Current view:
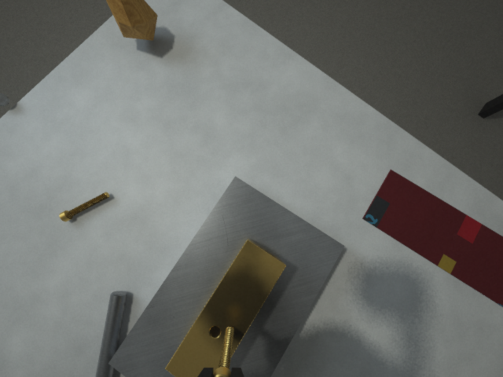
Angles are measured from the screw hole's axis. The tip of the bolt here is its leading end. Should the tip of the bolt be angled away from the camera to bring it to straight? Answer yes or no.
yes
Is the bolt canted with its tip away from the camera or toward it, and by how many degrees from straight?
Tip toward the camera, 8°
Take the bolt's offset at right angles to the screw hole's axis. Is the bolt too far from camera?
No
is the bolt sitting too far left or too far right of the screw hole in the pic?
too far right
